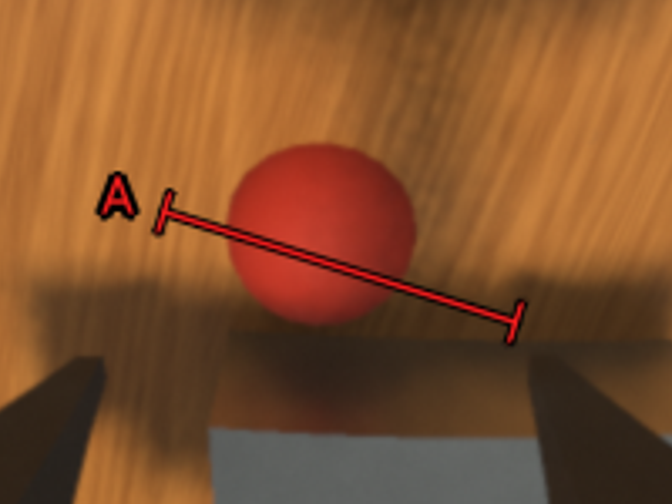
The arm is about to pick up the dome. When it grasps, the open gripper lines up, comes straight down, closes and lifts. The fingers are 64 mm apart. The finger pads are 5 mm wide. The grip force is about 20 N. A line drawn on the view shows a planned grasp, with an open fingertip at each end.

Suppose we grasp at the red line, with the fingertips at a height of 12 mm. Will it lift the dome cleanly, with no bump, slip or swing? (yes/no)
no
